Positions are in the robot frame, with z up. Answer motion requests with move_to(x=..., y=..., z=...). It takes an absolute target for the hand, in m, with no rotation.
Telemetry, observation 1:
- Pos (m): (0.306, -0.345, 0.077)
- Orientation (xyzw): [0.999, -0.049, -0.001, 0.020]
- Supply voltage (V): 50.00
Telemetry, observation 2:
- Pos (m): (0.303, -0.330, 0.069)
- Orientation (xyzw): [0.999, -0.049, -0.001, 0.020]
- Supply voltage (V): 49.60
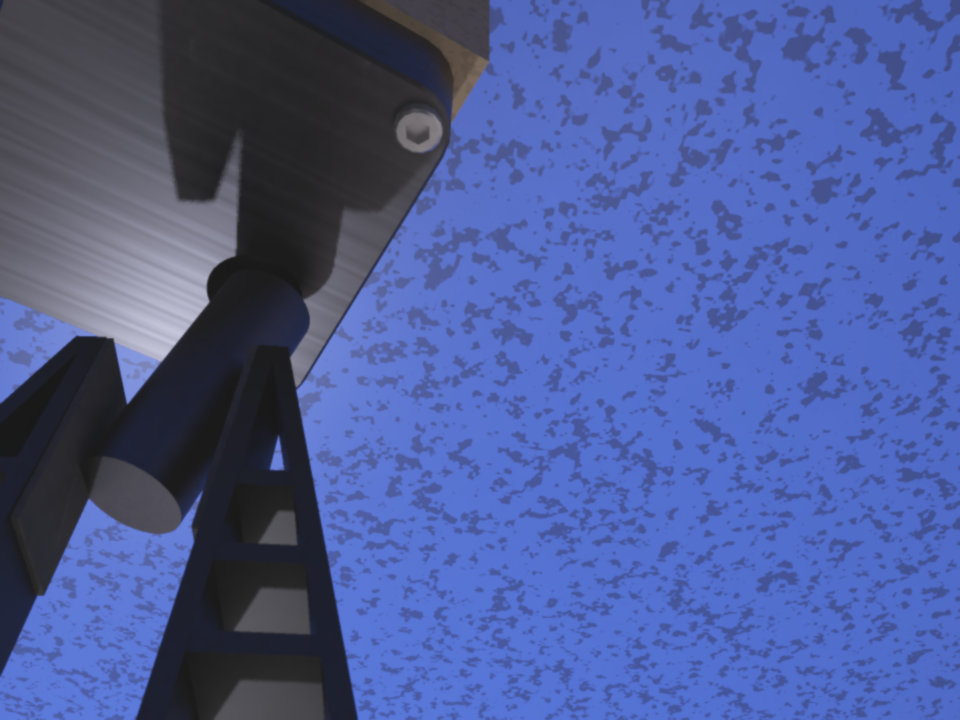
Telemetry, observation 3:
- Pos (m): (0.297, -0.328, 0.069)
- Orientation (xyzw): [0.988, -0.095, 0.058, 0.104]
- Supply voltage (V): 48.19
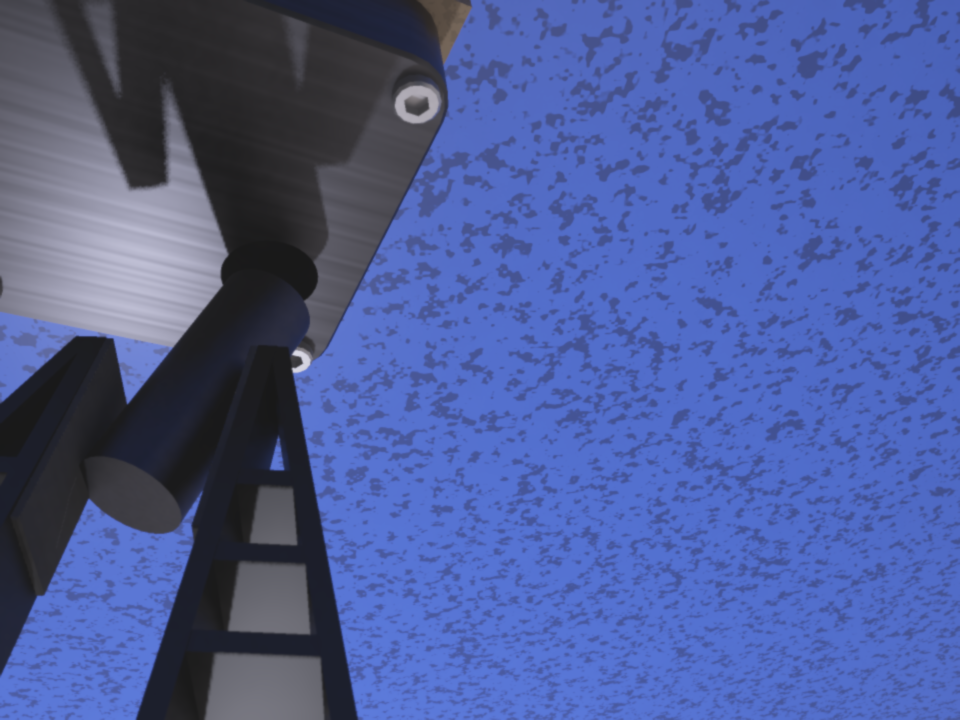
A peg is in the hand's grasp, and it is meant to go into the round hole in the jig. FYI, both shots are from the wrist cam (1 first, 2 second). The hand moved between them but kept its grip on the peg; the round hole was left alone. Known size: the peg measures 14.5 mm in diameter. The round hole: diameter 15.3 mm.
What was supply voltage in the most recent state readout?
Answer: 48.19 V
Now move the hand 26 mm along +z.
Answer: move_to(x=0.297, y=-0.328, z=0.095)
